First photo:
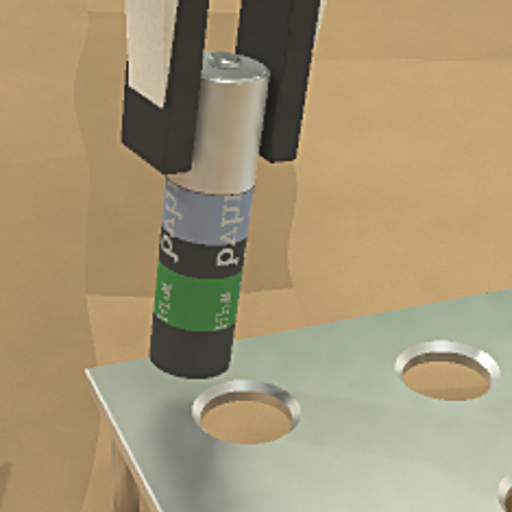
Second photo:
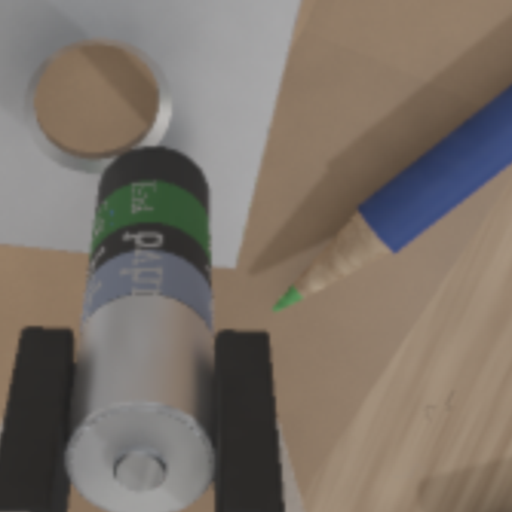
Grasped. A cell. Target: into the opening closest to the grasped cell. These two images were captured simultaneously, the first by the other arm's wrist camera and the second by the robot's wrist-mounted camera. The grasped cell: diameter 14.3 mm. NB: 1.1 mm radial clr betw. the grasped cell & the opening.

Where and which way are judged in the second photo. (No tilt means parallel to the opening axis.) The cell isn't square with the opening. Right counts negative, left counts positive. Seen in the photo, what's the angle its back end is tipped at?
8°
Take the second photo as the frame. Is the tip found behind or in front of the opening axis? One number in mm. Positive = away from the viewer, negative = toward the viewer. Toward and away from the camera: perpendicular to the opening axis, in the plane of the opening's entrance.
10.2
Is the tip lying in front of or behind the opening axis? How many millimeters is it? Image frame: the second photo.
10.2 mm behind
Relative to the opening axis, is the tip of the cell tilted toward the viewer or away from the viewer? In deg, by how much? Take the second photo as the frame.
1 degree toward
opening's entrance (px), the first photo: (246, 411)
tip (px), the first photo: (189, 360)
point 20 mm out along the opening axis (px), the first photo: (251, 312)
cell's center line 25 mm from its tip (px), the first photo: (205, 223)
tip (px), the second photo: (153, 193)
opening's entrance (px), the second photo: (98, 107)
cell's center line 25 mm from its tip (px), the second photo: (148, 307)
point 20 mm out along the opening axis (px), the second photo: (111, 177)
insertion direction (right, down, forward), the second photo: [-0.12, -0.41, 0.90]
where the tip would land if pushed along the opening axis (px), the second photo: (147, 168)
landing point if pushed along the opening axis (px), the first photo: (189, 395)
